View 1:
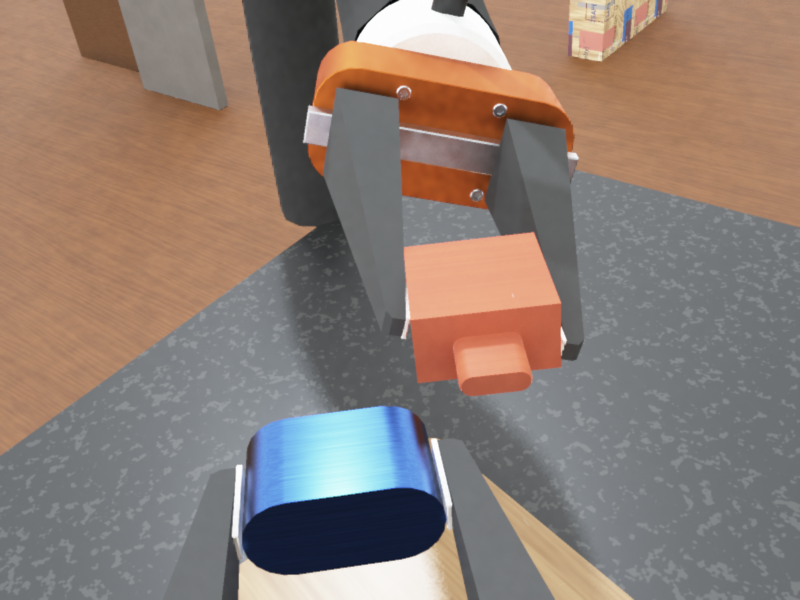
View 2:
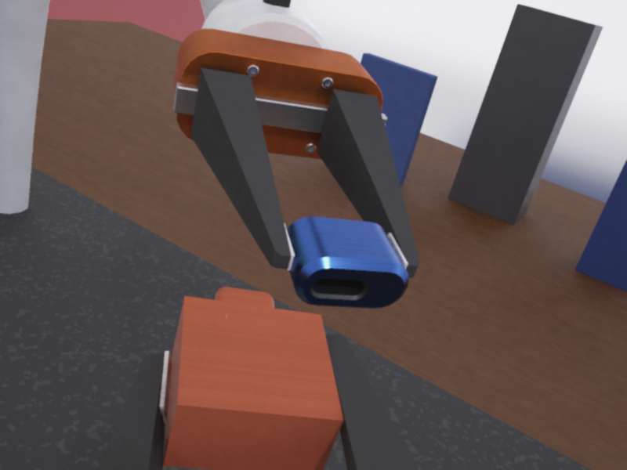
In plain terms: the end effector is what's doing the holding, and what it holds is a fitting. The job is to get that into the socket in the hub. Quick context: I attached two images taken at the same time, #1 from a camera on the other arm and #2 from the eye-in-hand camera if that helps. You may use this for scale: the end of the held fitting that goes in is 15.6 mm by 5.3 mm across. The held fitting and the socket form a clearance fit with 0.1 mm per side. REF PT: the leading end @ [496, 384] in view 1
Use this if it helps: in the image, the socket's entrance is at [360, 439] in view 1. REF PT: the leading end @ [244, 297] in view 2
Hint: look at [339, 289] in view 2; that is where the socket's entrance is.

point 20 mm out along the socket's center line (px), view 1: [353, 380]
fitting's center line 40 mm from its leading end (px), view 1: [474, 285]
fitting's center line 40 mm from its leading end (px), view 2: [251, 412]
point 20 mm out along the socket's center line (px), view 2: [357, 335]
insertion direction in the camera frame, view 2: [-0.21, -0.55, 0.81]
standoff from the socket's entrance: 9 mm
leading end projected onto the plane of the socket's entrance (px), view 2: [240, 276]
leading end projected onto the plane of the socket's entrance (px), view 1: [506, 411]
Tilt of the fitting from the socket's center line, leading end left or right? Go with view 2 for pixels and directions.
right
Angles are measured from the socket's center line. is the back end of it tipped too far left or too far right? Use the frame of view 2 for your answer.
left
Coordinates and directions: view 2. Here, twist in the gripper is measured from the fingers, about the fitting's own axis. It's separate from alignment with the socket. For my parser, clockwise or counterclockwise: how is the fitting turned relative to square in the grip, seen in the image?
clockwise
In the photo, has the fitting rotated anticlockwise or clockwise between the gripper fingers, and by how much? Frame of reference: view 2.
It has rotated 17° clockwise between the fingers.
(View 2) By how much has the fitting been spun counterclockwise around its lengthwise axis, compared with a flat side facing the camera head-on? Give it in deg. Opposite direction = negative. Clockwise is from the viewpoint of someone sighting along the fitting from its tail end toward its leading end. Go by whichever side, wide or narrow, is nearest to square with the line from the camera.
-15
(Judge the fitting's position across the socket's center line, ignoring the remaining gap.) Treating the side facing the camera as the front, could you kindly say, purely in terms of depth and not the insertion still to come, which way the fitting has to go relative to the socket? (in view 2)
Toward the back
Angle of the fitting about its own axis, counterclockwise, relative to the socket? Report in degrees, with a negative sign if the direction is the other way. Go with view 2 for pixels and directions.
-2
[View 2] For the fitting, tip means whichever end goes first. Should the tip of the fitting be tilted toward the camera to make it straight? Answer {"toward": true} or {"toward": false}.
{"toward": true}
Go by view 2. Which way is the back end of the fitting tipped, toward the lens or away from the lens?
Toward the lens
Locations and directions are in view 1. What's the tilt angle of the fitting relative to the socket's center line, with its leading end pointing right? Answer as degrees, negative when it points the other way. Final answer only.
-5
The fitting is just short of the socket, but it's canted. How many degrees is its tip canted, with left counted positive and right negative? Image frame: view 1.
+5°
